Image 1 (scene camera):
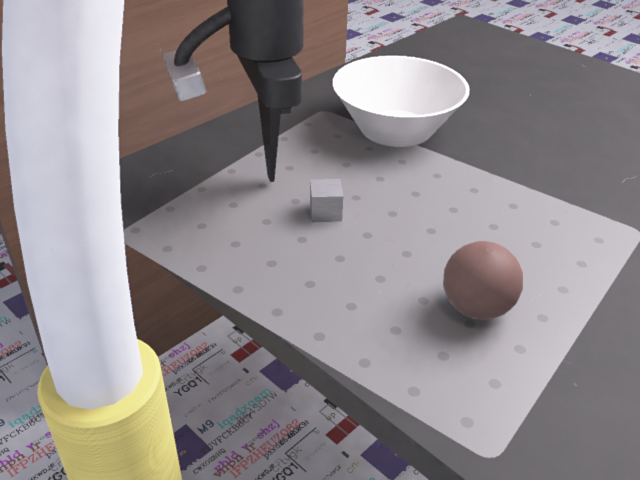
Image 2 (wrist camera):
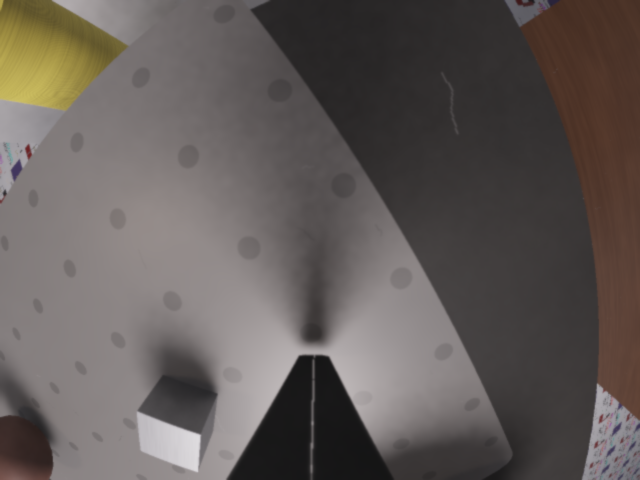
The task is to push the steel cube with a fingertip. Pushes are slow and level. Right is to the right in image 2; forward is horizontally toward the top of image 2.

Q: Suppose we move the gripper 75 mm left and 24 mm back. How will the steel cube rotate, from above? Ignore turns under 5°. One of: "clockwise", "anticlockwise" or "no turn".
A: anticlockwise
